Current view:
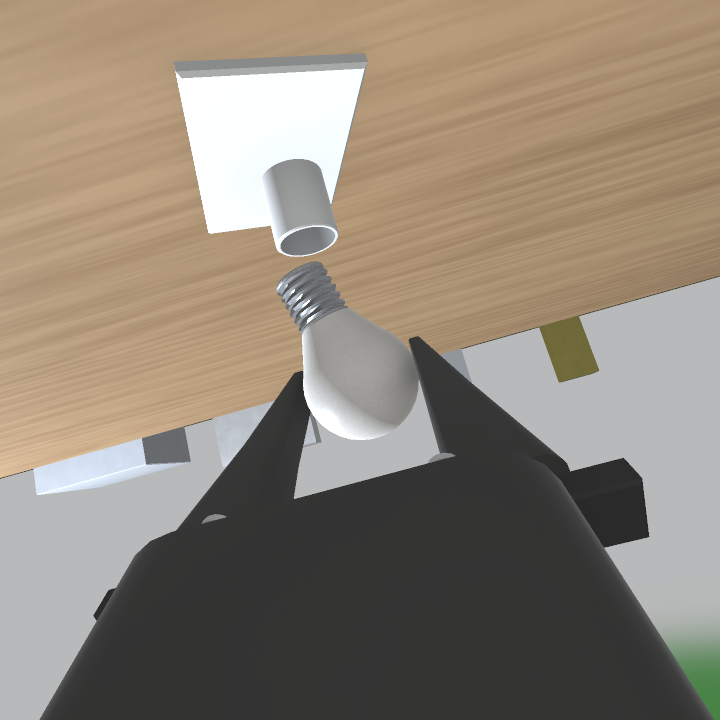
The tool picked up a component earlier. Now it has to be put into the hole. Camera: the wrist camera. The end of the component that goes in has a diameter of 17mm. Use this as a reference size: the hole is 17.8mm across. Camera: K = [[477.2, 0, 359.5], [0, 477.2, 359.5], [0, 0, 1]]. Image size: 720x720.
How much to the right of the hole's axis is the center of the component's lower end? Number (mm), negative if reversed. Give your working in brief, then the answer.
Leading end at (298, 276), hole at (308, 241)
Gap along the axis ≈ 11.5 mm
Pushed straight in, it lands at (290, 242)
Its miss has a component of 17.3 px to the left
Scale that way ≈ 3.19 px/mm
Offset = 17.3 / 3.19 = 5.4 mm
Answer: -5.4
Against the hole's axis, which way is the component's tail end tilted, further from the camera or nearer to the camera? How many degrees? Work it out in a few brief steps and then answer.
If it were straight, the component would be seen about 67° from end-on
It's seen about 71° from end-on
Its tail end leans 71 - 67 = 4° further from the camera, so its leading end points nearer to the camera
Answer: 4 degrees further
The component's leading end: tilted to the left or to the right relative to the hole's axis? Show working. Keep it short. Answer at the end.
Leading end at (298, 276)
50 mm back along its center line: (382, 418)
If it were straight, that would be at (339, 435)
The difference has a component of 46.2 px to the right
At about 3.45 px/mm, that's 46.2 / 3.45 = 13.4 mm
Its tail end leans asin(13.4 / 50) = 16° that way, so its leading end points to the left
Answer: left
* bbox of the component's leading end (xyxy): [276, 261, 320, 290]
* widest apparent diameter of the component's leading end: 50 px
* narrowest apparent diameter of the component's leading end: 17 px
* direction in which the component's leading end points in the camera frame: [-0.51, -0.85, 0.12]
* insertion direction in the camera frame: [-0.26, -0.94, 0.20]
